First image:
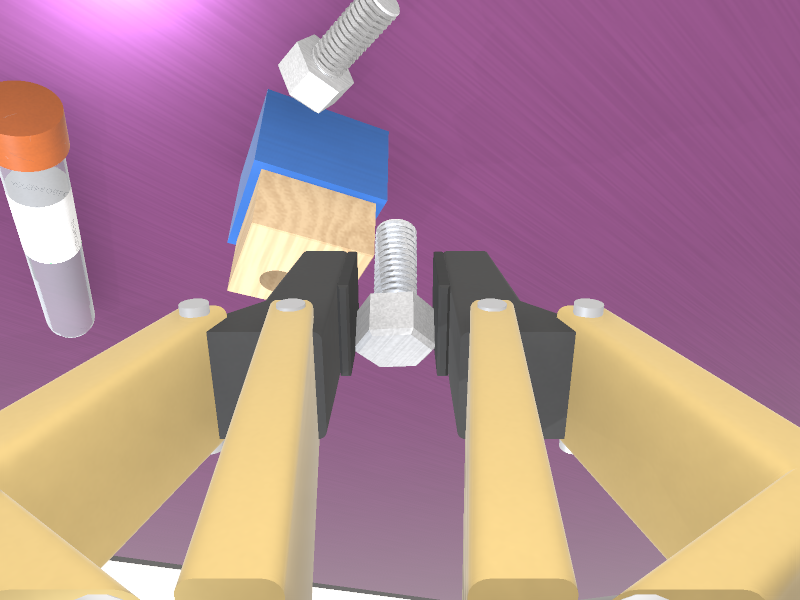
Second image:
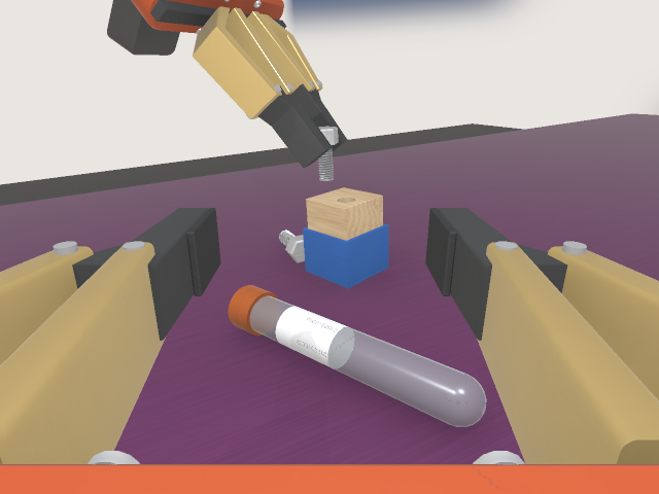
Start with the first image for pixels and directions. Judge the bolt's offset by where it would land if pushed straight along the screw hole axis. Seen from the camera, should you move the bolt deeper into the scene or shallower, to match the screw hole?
Deeper
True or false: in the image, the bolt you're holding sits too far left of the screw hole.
False
